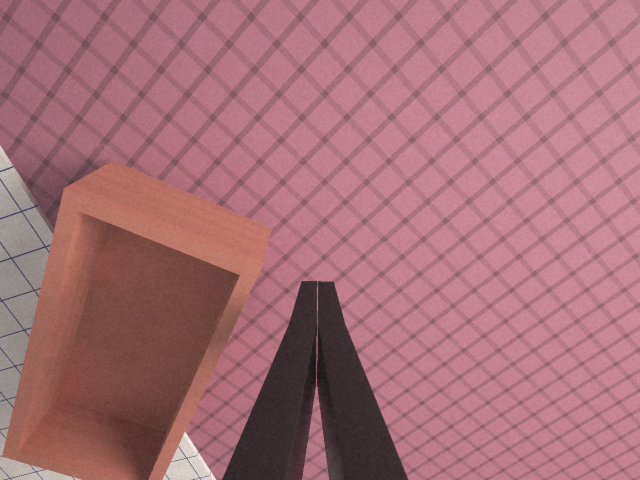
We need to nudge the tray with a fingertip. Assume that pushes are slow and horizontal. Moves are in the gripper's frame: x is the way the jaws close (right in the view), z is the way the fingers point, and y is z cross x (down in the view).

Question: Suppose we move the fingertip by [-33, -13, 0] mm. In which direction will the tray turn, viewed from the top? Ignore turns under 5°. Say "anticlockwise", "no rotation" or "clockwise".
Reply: anticlockwise

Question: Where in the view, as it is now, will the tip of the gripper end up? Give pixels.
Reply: [190, 267]

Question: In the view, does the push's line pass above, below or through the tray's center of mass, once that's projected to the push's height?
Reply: Above it

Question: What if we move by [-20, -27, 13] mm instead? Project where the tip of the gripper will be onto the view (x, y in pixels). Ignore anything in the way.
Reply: [242, 199]

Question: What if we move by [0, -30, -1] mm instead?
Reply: [318, 206]
